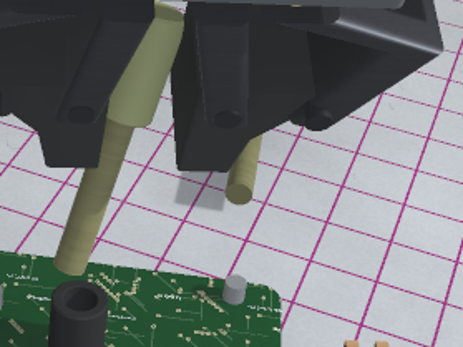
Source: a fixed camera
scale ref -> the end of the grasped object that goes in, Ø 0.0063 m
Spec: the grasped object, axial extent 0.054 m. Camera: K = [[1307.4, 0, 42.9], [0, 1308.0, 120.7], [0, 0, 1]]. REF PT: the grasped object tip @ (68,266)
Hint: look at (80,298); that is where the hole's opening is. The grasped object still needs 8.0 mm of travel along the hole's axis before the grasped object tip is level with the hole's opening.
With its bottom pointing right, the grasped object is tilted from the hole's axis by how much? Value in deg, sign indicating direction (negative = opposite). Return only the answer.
-13
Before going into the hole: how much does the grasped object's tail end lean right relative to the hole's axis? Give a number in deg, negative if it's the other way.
13
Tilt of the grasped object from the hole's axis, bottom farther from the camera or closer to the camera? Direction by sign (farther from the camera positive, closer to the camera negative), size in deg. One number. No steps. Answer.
-14
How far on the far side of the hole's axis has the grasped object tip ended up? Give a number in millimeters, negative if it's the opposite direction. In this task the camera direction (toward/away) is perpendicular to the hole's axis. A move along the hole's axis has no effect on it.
0.0
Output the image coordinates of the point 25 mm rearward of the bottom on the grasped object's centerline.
(108,152)
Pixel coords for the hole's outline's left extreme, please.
(62,296)
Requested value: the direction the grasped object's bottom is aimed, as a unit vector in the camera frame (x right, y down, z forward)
[-0.28, 0.88, 0.37]
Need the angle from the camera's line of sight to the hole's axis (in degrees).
47
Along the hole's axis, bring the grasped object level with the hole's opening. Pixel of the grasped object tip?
(66,297)
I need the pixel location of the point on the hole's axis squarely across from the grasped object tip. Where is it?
(82,267)
